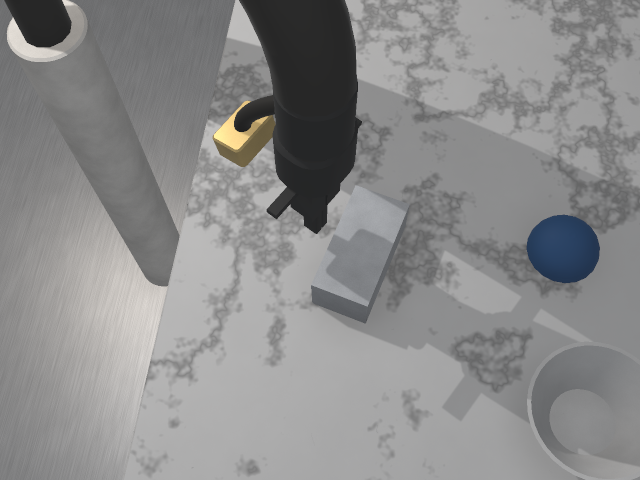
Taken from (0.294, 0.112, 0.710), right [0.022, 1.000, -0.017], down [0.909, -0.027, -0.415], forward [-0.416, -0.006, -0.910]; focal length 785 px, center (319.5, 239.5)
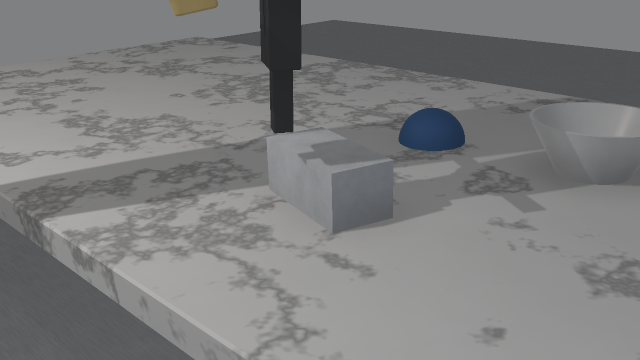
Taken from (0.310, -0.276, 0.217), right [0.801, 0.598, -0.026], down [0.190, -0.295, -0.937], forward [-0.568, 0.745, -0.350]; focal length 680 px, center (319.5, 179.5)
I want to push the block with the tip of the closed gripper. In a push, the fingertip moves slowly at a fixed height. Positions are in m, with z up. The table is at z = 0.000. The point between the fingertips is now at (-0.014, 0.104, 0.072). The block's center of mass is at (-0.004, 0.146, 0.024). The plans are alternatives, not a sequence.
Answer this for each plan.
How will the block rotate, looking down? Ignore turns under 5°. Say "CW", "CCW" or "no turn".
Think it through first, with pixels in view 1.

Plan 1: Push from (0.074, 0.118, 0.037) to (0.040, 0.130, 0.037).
Center of mass: (360, 254)
Path: (333, 328) to (346, 293)
The line of the push goes through the center of mass.
That leaves almost no lever to turn it.
Answer: no turn

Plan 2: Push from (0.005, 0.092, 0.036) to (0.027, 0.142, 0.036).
Center of mass: (360, 254)
Path: (304, 259) to (358, 279)
Looking along the push, its line passes 0.030 m right of the center of mass.
Pushing on the right turns it counterclockwise.
Answer: CCW

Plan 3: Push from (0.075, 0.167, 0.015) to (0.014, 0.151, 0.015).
Center of mass: (360, 254)
Path: (387, 335) to (366, 275)
The line of the push goes through the center of mass.
The fingertip meets that side 51° from head-on, so it slides along it, and the force ends up left of the center of mass.
That turns it clockwise.
Answer: CW

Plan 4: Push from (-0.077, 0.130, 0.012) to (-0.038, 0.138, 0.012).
Center of mass: (360, 254)
Path: (341, 192) to (351, 227)
The line of the push goes through the center of mass.
The fingertip meets that side 54° from head-on, so it slides along it, and the force ends up left of the center of mass.
That turns it clockwise.
Answer: CW

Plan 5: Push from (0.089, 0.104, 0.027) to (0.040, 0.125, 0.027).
Center of mass: (360, 254)
Path: (318, 348) to (340, 296)
Looking along the push, its line passes 0.001 m left of the center of mass.
That leaves almost no lever to turn it.
Answer: no turn
